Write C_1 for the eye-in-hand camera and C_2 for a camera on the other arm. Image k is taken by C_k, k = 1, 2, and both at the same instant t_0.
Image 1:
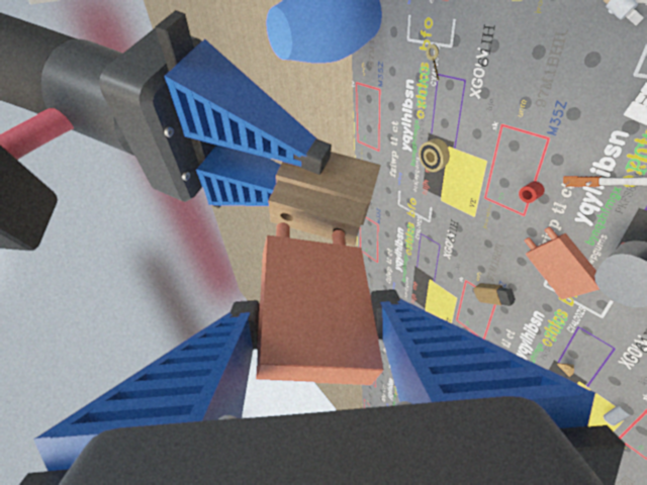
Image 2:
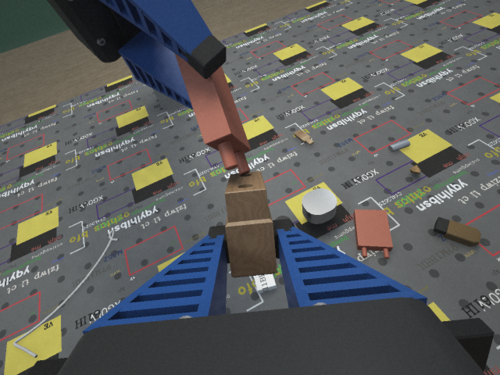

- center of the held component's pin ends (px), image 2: (239, 171)
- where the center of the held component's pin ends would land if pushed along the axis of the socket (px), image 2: (240, 180)
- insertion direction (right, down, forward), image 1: [0.28, -0.82, 0.50]

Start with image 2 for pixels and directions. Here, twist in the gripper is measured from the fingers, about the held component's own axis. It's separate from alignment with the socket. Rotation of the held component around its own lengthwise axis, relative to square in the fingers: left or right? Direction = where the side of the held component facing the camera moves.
left
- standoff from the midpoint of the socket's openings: 5.0 mm
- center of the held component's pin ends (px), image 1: (311, 230)
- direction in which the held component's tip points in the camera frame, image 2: [0.32, 0.94, -0.11]

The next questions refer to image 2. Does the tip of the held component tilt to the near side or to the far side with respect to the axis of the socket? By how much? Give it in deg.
20° to the near side

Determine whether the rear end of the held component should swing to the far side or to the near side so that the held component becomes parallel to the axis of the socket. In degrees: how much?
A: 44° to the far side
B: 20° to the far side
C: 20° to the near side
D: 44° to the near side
C
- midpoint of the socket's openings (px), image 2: (245, 180)
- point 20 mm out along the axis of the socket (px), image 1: (300, 258)

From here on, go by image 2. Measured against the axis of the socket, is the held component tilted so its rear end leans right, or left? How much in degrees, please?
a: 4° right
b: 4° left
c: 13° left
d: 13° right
c

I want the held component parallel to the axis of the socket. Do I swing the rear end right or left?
right
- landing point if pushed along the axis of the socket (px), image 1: (314, 222)

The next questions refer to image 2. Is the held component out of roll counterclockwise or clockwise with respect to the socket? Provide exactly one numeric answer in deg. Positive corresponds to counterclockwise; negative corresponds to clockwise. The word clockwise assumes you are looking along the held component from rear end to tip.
-9
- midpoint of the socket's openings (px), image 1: (312, 224)
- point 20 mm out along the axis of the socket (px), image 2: (241, 141)
